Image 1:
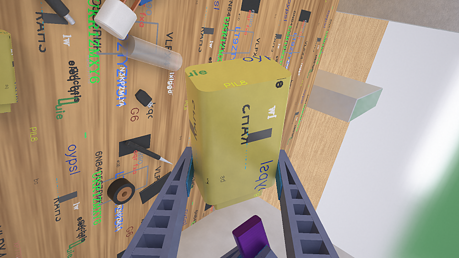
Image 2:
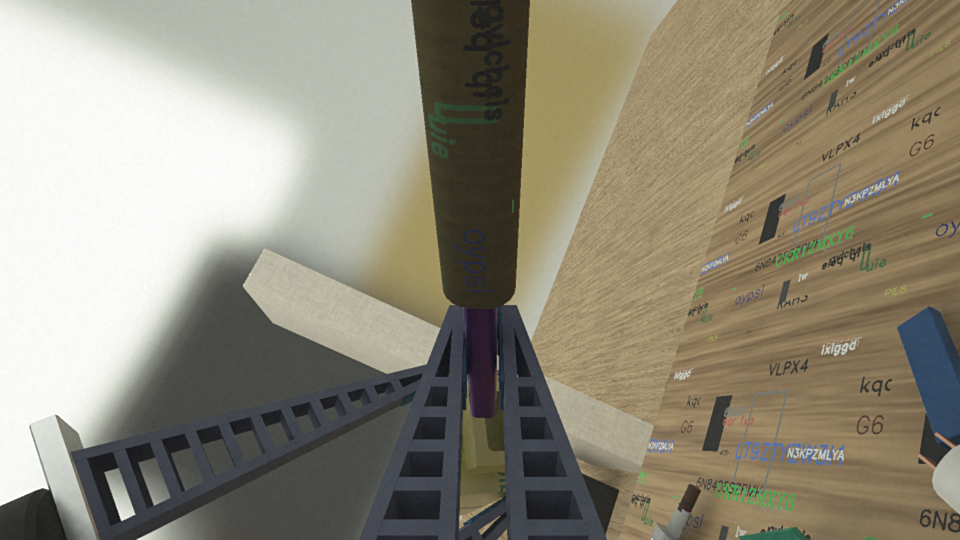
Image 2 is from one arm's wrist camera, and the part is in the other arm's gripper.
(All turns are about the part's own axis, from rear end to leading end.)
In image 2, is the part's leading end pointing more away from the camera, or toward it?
toward

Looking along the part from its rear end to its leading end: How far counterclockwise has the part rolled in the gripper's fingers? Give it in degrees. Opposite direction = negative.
+25

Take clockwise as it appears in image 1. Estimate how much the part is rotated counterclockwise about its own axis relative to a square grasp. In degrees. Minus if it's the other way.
+25

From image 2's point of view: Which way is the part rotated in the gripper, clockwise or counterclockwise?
clockwise
